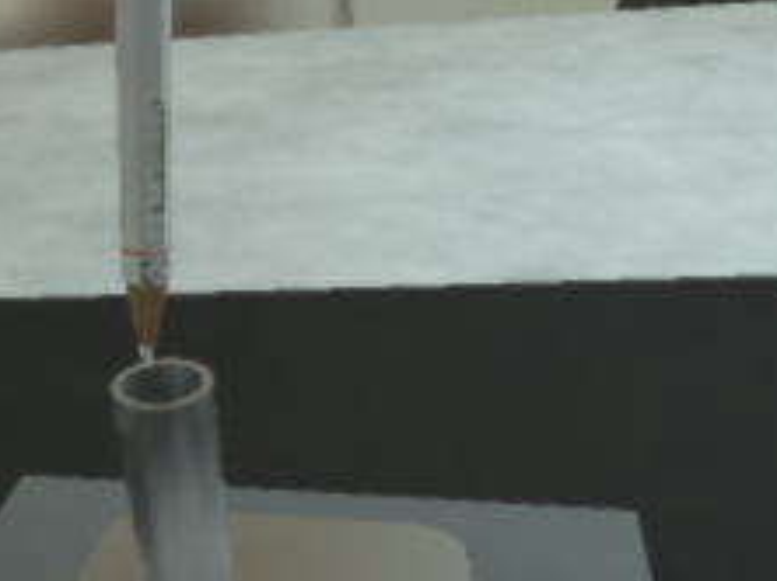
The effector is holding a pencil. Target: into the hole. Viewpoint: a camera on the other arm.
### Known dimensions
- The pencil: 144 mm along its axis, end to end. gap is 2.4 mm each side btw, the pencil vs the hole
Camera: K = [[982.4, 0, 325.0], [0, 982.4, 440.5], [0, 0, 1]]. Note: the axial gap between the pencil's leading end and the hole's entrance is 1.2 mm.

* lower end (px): (147, 366)
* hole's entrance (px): (162, 383)
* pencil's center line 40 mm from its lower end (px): (144, 90)
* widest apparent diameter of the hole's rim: 82 px
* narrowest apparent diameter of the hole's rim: 39 px
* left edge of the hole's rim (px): (121, 388)
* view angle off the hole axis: 61.1°
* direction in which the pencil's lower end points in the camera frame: [-0.06, 0.93, 0.38]
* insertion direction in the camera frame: [0.02, 0.84, 0.54]
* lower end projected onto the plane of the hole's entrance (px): (148, 373)
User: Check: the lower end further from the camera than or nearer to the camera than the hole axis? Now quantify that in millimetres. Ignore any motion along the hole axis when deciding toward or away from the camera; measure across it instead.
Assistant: further, 3.6 mm
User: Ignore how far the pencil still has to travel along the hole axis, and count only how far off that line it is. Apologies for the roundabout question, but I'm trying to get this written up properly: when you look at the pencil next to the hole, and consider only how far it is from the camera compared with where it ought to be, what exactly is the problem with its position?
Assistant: It's too far from the camera
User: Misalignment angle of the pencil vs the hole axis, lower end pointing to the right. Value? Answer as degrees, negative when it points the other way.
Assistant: -6.6
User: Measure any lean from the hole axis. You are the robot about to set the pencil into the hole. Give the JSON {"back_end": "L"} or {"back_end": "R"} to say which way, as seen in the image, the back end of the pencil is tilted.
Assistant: {"back_end": "R"}
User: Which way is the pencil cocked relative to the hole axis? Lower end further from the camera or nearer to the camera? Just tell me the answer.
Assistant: nearer
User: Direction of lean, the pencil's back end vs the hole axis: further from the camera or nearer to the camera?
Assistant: further
